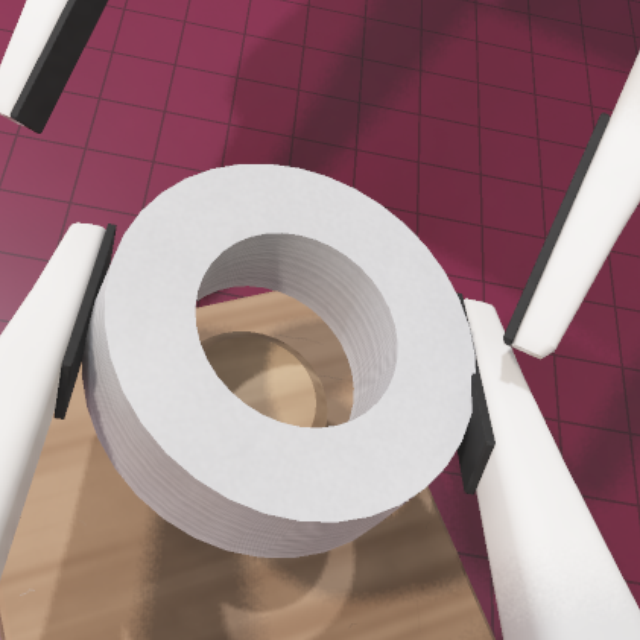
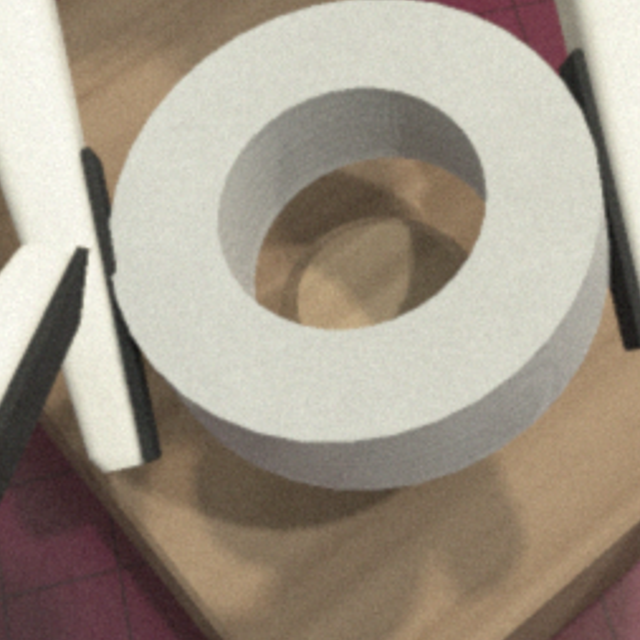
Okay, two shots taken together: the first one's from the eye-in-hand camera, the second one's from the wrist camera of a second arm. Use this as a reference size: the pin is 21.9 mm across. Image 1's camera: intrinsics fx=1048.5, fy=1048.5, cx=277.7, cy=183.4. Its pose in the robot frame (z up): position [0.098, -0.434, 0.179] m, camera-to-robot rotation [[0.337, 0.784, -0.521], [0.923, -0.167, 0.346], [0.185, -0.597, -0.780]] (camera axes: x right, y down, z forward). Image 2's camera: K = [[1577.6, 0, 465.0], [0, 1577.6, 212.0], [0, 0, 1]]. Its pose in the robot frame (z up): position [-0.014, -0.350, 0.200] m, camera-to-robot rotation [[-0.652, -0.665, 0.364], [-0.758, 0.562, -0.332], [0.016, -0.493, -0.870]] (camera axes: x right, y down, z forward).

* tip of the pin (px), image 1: x=250, y=396
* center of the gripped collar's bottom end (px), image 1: x=262, y=373
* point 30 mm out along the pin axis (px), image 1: x=294, y=277
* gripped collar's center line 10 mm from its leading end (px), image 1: x=288, y=339
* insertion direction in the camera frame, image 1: [-0.18, 0.60, 0.78]
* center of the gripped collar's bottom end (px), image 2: x=378, y=267
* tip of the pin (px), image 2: x=383, y=298
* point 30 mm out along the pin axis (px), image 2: x=373, y=146
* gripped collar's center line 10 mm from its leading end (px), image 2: x=358, y=222
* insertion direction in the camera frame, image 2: [-0.02, 0.49, 0.87]
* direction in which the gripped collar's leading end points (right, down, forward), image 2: [0.13, 0.46, 0.88]
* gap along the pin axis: 7.0 mm
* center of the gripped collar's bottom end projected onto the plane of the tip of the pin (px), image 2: x=380, y=299
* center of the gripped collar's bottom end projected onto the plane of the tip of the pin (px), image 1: x=252, y=397
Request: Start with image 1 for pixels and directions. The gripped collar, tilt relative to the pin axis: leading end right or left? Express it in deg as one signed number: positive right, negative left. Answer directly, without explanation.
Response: -9
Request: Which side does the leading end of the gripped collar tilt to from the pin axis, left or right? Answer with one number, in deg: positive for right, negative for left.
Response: -9
